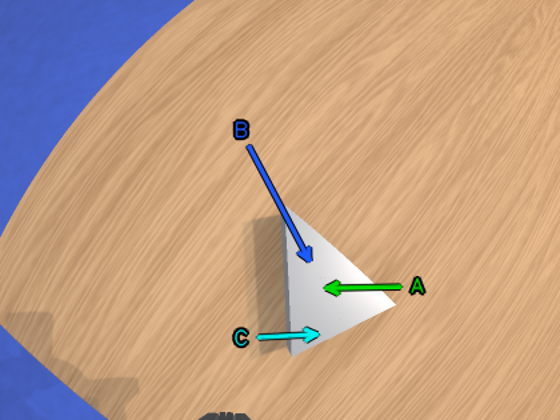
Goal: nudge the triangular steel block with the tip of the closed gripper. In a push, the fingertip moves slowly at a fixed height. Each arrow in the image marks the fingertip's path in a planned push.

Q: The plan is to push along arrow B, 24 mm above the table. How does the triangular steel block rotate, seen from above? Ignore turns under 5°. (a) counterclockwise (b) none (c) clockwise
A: b
